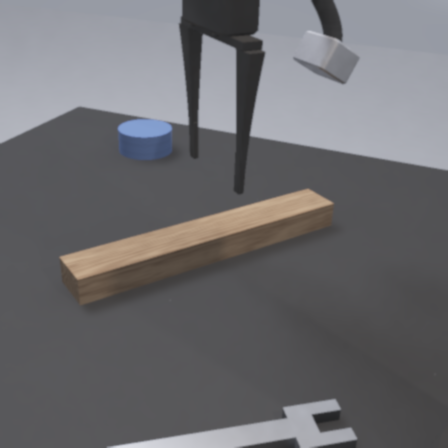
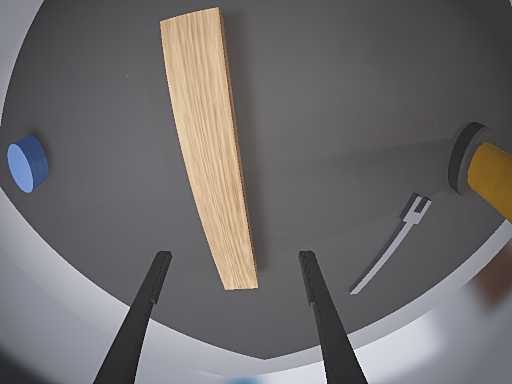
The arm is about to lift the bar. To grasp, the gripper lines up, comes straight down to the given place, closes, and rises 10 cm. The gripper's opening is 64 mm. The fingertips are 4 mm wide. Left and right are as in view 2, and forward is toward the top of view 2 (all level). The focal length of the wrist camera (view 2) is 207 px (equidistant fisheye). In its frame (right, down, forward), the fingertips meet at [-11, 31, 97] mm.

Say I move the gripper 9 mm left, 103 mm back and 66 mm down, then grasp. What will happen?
It's held firmly, and lifts cleanly.

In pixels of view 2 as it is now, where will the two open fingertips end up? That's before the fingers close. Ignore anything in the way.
[205, 273] and [265, 273]

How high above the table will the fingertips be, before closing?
9 mm

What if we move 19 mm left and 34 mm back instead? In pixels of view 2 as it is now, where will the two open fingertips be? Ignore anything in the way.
[159, 287] and [259, 291]

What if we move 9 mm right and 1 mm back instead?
[188, 256] and [315, 254]

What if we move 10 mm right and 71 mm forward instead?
[157, 103] and [345, 101]

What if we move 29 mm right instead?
[226, 255] and [350, 249]
